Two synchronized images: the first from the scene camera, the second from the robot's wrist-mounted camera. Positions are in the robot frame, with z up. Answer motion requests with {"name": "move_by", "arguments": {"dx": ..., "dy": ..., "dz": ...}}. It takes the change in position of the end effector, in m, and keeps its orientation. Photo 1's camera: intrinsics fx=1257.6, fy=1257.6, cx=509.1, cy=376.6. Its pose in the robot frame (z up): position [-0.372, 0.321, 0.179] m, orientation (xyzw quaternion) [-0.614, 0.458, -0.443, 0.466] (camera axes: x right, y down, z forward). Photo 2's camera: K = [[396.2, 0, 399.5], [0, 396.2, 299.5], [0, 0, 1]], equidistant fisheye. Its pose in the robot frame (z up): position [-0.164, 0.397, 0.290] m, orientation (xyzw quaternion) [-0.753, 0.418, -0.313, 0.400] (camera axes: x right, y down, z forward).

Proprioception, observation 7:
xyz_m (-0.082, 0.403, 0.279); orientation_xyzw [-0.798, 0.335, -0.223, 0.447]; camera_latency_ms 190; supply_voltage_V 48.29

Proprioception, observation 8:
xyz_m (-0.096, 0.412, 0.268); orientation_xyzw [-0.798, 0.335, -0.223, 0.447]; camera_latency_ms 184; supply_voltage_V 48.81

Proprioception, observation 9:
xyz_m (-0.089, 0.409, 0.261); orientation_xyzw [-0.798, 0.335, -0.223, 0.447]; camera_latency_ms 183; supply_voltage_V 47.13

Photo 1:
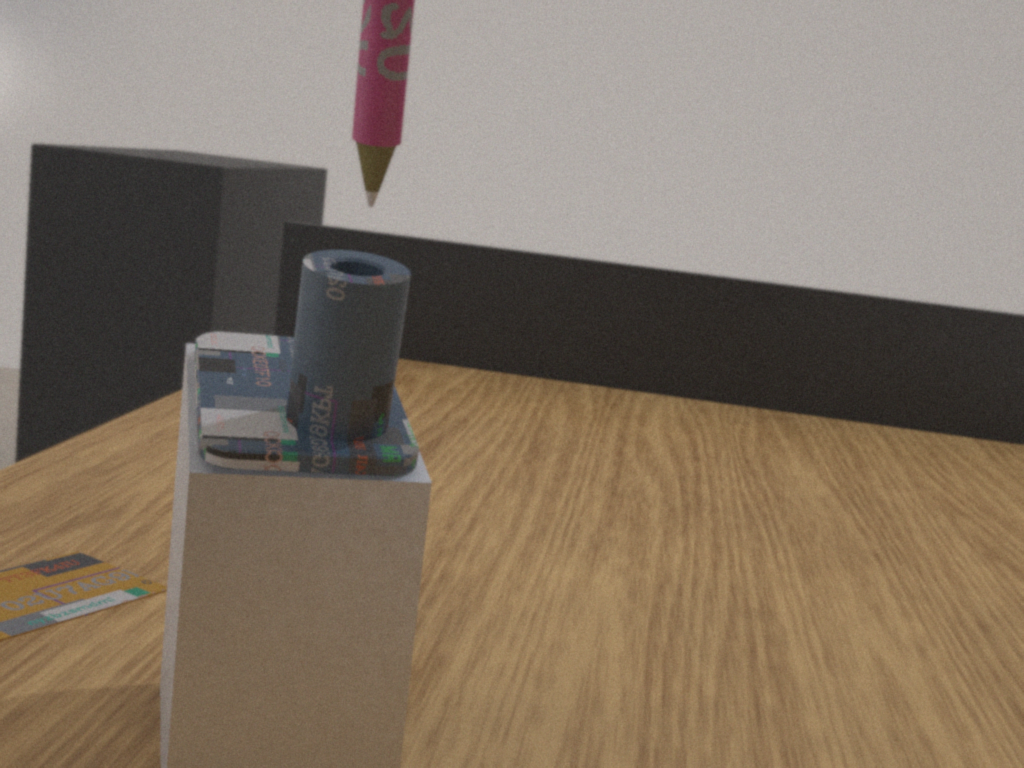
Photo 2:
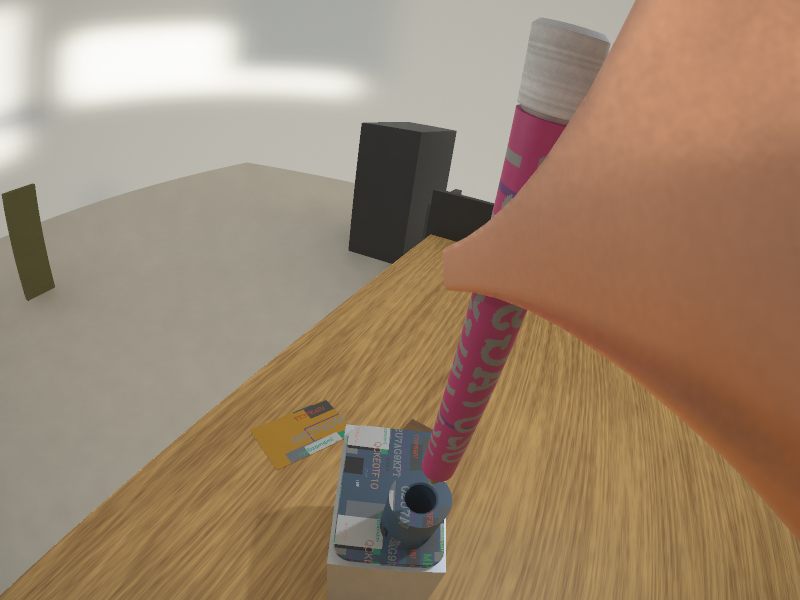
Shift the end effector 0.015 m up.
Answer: {"name": "move_by", "arguments": {"dx": 0.000, "dy": 0.000, "dz": 0.015}}

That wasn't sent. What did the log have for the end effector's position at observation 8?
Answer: (-0.096, 0.412, 0.268)

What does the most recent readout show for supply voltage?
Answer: 47.13 V

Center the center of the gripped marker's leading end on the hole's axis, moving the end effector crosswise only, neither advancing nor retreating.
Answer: {"name": "move_by", "arguments": {"dx": -0.001, "dy": 0.001, "dz": 0.000}}
